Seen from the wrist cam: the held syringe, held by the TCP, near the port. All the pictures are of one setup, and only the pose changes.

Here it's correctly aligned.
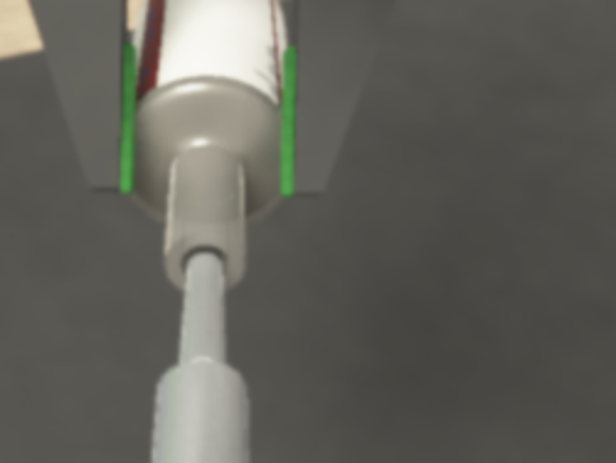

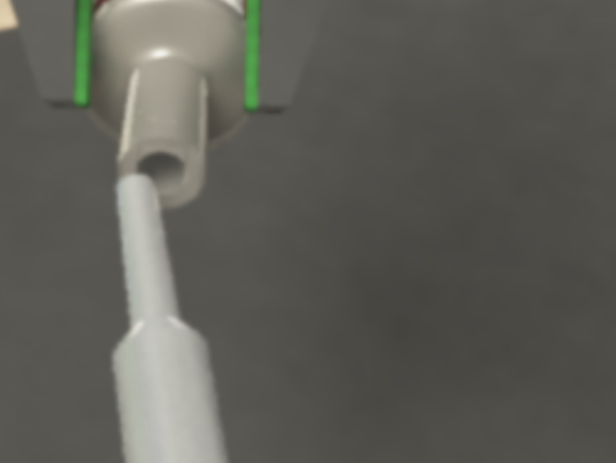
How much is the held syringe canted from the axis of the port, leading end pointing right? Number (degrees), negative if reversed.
-11
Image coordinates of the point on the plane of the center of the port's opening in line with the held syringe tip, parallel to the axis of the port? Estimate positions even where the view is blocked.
(137, 172)

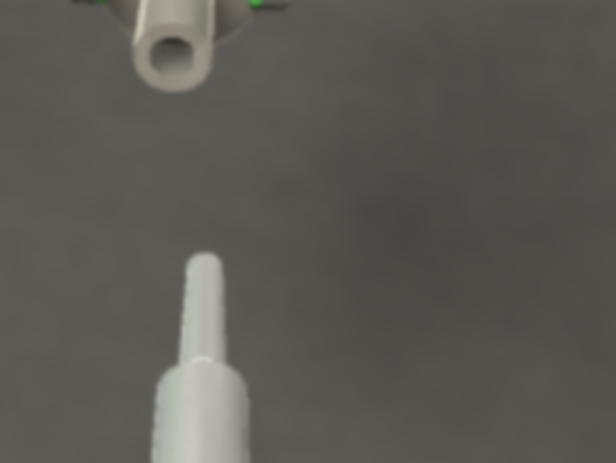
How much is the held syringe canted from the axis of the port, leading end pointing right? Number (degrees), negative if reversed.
0
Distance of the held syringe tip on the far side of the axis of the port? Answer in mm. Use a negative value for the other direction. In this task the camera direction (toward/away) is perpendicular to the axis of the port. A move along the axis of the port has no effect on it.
20
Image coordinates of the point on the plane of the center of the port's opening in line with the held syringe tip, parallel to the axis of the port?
(208, 173)
